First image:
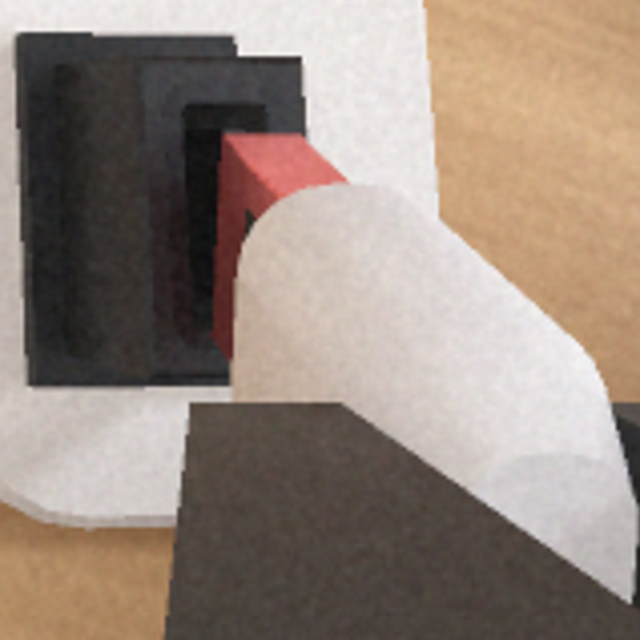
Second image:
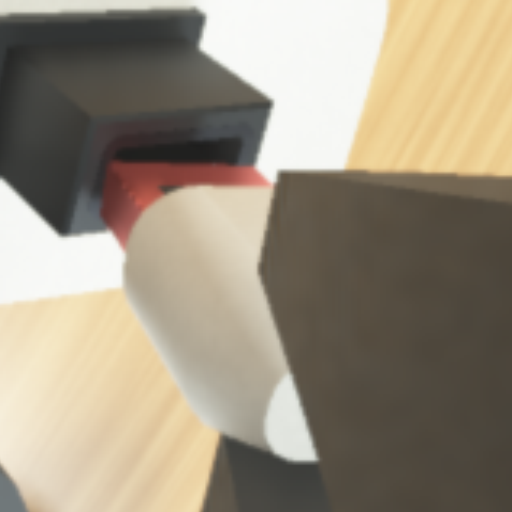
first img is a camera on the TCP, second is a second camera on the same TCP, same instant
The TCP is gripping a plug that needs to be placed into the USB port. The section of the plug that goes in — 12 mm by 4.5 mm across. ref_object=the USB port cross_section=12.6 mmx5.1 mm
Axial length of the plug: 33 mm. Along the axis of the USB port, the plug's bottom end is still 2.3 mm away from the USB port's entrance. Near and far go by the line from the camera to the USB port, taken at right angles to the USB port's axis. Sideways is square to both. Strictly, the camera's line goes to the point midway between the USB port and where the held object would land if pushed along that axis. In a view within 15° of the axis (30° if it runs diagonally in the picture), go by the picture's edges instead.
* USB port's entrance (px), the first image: (229, 215)
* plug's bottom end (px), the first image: (255, 237)
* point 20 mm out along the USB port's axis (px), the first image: (421, 231)
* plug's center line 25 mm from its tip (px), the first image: (449, 466)
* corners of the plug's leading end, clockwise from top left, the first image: (220, 132), (302, 132), (291, 339), (210, 339)
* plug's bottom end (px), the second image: (178, 191)
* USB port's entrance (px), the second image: (174, 171)
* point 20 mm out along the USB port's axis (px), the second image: (337, 307)
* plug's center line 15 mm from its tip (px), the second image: (244, 273)
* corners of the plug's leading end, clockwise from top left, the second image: (107, 160), (257, 165), (246, 219), (98, 216)
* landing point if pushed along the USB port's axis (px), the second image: (161, 176)
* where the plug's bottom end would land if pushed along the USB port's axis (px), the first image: (237, 234)

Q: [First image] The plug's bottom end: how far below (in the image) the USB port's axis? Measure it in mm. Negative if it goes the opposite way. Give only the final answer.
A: 1.0

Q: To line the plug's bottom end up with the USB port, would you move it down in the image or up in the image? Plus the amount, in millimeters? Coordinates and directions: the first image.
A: up, 1.0 mm

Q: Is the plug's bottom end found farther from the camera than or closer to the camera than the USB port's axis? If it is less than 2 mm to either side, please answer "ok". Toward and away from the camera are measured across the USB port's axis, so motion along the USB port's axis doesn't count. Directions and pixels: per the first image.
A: ok

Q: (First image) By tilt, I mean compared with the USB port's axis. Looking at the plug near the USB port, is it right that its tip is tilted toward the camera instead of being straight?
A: No

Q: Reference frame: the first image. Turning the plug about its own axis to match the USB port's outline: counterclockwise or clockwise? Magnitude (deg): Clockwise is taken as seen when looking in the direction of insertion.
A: clockwise, 1°

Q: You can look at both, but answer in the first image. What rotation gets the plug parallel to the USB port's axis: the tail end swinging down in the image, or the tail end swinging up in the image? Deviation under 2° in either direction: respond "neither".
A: up
